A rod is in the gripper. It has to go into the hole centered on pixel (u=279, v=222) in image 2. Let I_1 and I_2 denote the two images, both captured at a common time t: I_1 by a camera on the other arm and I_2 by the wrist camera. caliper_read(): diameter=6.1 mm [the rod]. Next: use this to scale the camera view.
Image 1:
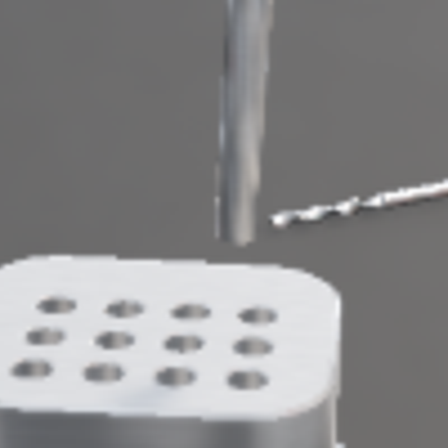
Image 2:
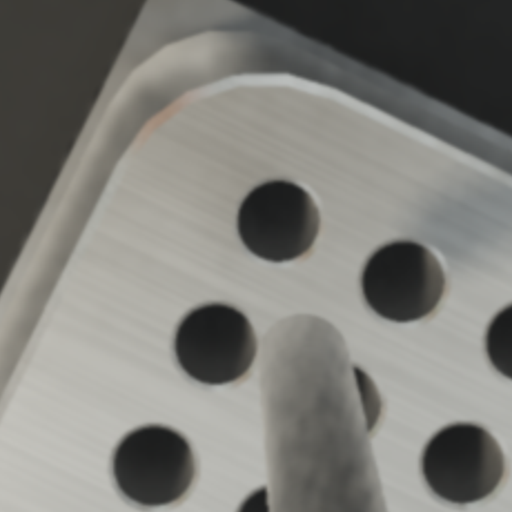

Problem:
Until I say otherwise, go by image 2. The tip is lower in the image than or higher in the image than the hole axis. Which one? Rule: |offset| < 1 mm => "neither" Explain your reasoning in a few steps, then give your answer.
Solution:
Tip at (303, 358), hole at (279, 222)
Gap along the axis ≈ 20.9 mm
Pushed straight in, it lands at (273, 291)
Its miss has a component of 69.5 px toward the bottom of the picture
Scale that way ≈ 12.86 px/mm
Offset = 69.5 / 12.86 = 5.4 mm
=> Lower

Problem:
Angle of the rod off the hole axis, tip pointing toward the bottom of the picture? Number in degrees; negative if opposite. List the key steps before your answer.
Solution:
Tip at (303, 358)
30 mm back along its center line: (325, 497)
If it were straight, that would be at (362, 495)
The difference has a component of 3.0 px toward the bottom of the picture
At about 18.11 px/mm, that's 3.0 / 18.11 = 0.2 mm
Its rear end leans asin(0.2 / 30) = 0° that way
=> 0

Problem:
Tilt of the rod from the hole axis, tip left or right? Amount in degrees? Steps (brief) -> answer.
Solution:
Tip at (303, 358)
30 mm back along its center line: (325, 497)
If it were straight, that would be at (362, 495)
The difference has a component of 37.1 px left
At about 18.63 px/mm, that's 37.1 / 18.63 = 2.0 mm
Its rear end leans asin(2.0 / 30) = 4° that way, so its tip points right
=> 4° right
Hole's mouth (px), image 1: (246, 378)
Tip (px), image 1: (235, 235)
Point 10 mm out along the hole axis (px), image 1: (246, 318)
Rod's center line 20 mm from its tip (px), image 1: (243, 101)
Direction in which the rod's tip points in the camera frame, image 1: [-0.11, 0.84, 0.53]
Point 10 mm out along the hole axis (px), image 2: (292, 247)
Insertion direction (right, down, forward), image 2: [0.00, -0.11, 0.99]
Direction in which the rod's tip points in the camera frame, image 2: [0.07, -0.12, 0.99]
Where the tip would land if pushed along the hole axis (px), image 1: (235, 362)

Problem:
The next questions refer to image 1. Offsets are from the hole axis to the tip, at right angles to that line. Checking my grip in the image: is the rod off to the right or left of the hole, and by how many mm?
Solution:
Left, 1.6 mm
